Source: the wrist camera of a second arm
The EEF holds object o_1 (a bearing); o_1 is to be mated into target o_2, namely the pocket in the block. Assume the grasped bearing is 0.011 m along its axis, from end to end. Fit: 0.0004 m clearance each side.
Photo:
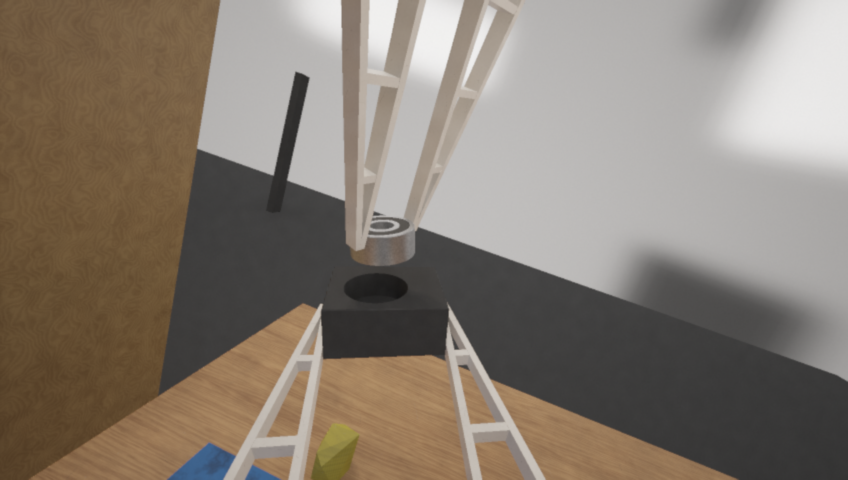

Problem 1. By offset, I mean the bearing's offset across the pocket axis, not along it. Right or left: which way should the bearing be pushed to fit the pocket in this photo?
It should be pushed to the left.
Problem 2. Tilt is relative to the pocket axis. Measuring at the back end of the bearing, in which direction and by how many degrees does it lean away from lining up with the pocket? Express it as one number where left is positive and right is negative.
+3°
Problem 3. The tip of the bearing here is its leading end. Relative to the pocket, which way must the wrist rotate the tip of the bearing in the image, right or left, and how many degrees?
Left, 3 degrees
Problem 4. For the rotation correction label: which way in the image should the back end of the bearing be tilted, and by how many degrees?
Right, 3°
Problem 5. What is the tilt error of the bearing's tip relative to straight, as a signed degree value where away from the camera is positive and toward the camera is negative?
+2°
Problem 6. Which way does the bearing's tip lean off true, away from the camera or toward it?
Away
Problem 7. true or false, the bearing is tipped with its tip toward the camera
false
